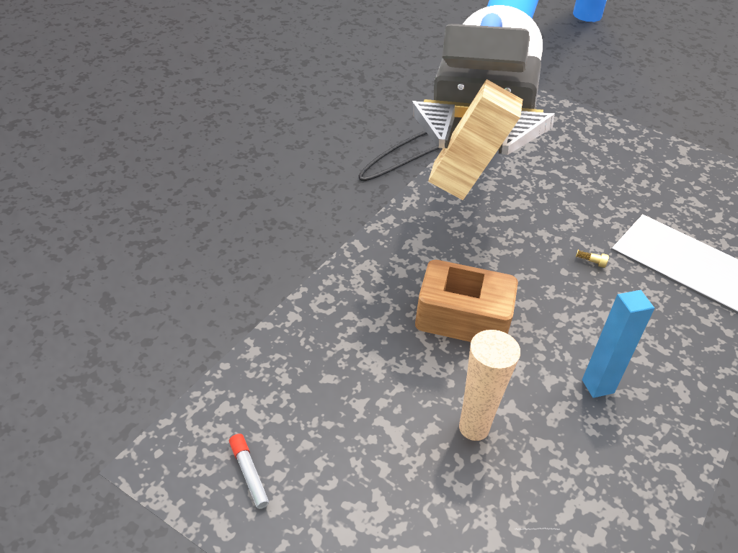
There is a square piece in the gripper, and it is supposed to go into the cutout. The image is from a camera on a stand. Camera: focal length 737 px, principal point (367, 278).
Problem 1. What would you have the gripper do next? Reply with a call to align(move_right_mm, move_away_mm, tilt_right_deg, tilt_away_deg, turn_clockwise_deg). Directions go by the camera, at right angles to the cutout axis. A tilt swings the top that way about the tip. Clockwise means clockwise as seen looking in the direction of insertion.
align(26.2, -10.7, -21, -5, 0)
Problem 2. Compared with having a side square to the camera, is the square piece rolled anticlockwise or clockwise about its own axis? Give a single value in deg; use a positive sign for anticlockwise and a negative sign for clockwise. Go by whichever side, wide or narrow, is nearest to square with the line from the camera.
+9
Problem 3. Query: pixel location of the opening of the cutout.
(464, 282)
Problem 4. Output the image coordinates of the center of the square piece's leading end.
(448, 180)
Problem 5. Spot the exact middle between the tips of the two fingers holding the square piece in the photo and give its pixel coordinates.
(473, 146)
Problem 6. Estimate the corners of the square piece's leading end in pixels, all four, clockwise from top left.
(434, 162), (467, 180), (462, 200), (428, 181)
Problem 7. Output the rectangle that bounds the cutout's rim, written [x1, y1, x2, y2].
[443, 266, 484, 298]
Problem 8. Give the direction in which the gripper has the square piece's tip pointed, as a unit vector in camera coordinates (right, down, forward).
[-0.42, 0.65, 0.63]
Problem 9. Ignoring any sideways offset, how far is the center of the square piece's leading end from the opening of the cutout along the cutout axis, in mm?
90.0 mm
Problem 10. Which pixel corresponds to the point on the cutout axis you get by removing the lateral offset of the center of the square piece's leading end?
(481, 195)
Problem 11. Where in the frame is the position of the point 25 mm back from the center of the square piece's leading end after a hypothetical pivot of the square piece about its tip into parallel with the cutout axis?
(452, 153)
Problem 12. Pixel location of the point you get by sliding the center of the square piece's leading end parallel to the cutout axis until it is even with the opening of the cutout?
(434, 268)
